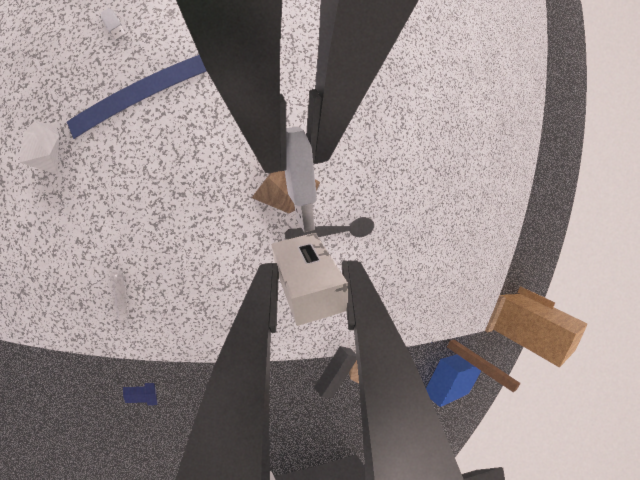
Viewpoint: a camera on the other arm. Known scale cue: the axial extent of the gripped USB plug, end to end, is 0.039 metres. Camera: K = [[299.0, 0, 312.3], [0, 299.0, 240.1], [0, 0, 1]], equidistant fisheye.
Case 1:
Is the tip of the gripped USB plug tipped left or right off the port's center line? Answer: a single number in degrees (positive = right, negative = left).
0

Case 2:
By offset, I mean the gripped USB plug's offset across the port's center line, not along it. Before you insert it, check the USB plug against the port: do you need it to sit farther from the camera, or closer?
Closer
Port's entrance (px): (308, 253)
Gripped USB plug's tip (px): (305, 224)
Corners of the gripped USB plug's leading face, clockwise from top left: (296, 219), (306, 216), (315, 230), (304, 232)
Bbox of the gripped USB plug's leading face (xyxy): [296, 216, 315, 232]
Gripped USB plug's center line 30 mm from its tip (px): (296, 153)
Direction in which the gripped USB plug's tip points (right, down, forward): [0.10, 0.83, 0.55]
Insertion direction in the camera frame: [0.09, 0.83, 0.55]
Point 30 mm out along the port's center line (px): (300, 187)
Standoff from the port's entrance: 12.6 mm
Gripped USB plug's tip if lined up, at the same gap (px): (305, 227)
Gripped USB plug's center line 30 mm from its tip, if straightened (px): (297, 153)
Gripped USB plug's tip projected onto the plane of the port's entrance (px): (308, 249)
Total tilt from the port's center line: 0°
